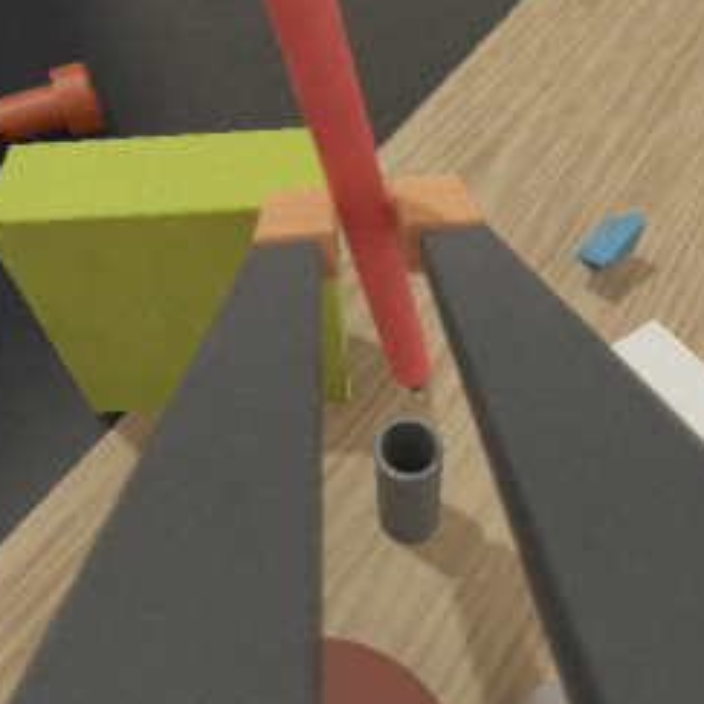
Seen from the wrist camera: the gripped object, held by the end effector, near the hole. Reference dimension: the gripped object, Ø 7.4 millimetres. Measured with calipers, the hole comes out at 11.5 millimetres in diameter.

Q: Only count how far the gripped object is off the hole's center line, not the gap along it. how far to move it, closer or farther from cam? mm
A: closer, 2 mm

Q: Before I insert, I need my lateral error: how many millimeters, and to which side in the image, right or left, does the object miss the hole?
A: 2 mm, right

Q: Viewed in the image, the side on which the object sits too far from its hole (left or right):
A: Right

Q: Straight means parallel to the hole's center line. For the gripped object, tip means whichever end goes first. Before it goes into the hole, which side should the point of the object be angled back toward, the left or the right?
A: It should be angled back toward the left.

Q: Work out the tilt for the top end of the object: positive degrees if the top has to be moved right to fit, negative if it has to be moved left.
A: +9.0°
